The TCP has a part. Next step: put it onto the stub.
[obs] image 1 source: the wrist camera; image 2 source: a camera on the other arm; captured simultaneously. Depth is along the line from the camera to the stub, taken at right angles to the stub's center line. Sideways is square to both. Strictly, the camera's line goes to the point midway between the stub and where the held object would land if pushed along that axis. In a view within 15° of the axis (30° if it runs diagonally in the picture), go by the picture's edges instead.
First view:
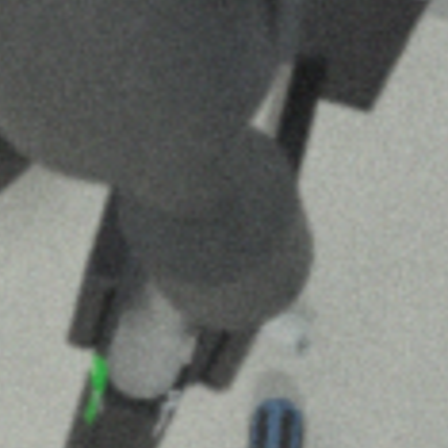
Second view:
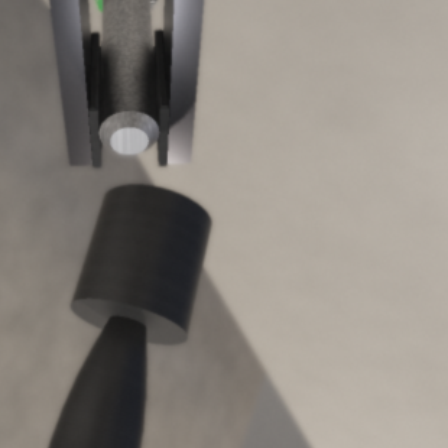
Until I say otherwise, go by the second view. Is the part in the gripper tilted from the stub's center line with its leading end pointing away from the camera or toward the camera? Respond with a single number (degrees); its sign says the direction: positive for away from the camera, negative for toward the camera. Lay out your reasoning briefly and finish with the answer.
If it were straight, the part would be seen about 51° from end-on
It's seen about 65° from end-on
Its tail end leans 65 - 51 = 14° away from the camera, so its leading end points toward the camera
Final answer: -14
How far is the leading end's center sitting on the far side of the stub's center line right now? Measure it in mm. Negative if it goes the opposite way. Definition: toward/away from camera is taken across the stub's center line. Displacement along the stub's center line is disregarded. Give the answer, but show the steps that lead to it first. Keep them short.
The second view: leading end at [157, 211], stub at [129, 141]
The first view: leading end at [231, 251], stub at [192, 232]
Let g be the gap along the axis, d the offset away from the second view's camera, and s the offset to the right in the second view
s ≈ 4.4 mm
In the second view it looks 12.2 mm out along the axis: 0.7 g + 0.72 d - 0.02 s = 12.2
In the first view it looks -0.4 mm out along the axis: 0.46 g - 0.88 d + 0.1 s = -0.4
Solving: g = 10.8 mm, d = 6.6 mm
Final answer: 6.6
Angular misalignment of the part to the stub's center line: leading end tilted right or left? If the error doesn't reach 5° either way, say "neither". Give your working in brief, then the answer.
Leading end at [157, 211]
30 mm back along its center line: [112, 384]
If it were straight, that would be at [166, 375]
The difference has a component of 55.7 px left
At about 6.84 px/mm, that's 55.7 / 6.84 = 8.1 mm
Its tail end leans asin(8.1 / 30) = 16° that way, so its leading end points right
Final answer: Right
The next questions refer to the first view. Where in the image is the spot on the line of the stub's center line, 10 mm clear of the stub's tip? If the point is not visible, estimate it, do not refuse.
[205, 196]
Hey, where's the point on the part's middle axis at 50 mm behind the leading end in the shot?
[157, 99]
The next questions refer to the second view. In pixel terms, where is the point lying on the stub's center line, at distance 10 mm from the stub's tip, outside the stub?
[130, 183]
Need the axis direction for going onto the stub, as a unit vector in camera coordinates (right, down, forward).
[0.03, -0.73, 0.68]
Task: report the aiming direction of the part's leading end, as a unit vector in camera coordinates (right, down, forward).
[0.28, -0.85, 0.45]
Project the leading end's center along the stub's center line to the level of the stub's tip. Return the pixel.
[154, 166]
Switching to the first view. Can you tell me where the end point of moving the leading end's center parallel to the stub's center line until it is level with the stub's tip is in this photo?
[215, 288]
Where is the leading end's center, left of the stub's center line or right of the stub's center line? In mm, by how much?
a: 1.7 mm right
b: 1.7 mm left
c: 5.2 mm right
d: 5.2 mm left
c
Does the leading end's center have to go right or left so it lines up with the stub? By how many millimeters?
Left, 5.2 mm
